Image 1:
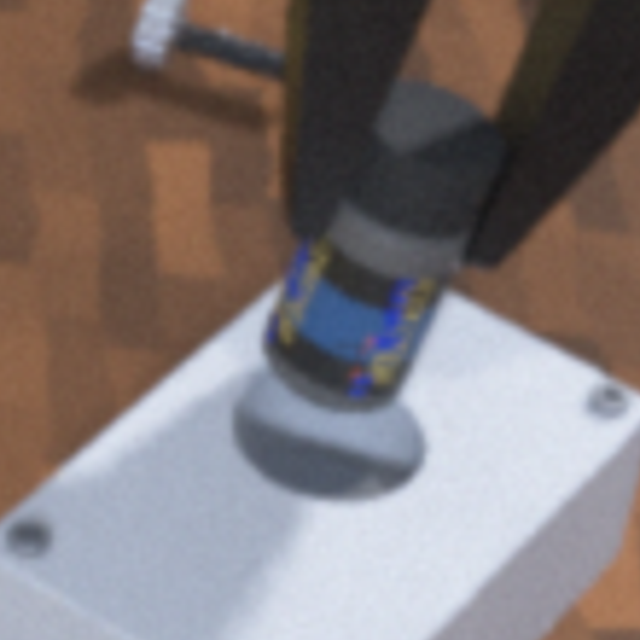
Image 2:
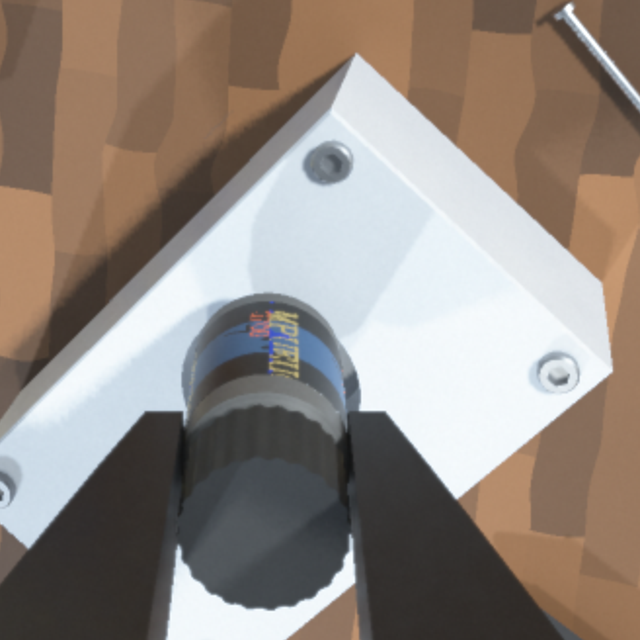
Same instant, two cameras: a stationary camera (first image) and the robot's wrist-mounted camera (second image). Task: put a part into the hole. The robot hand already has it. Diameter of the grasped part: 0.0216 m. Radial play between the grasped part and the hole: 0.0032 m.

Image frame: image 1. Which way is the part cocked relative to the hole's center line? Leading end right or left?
left
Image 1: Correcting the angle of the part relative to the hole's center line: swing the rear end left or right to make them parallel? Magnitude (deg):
left, 9°
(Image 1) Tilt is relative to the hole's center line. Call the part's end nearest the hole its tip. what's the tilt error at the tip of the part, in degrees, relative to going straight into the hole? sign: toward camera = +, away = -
+4°
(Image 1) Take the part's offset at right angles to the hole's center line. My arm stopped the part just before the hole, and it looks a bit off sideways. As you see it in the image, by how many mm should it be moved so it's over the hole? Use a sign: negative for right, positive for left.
-2.0 mm
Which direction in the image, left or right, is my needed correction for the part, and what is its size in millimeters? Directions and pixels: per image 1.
Right, 2.0 mm
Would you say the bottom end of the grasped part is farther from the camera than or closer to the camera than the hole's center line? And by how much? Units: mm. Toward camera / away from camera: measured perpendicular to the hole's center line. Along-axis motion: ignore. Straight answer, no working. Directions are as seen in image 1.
farther, 8.1 mm
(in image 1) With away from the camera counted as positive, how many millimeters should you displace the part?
-8.1 mm
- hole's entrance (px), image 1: (329, 434)
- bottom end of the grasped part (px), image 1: (328, 371)
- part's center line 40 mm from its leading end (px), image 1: (421, 154)
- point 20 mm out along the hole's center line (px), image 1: (352, 327)
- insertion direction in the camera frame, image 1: [-0.16, 0.81, 0.56]
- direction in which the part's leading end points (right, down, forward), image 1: [-0.32, 0.80, 0.51]
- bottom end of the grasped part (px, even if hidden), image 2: (267, 353)
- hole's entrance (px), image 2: (270, 389)
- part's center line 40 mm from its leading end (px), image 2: (264, 509)
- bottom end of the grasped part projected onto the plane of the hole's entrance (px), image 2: (272, 340)
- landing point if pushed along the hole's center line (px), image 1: (323, 395)
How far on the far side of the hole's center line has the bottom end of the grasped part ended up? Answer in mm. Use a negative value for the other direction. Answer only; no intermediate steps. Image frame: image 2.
-8.1
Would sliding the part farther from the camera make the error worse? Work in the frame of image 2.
No
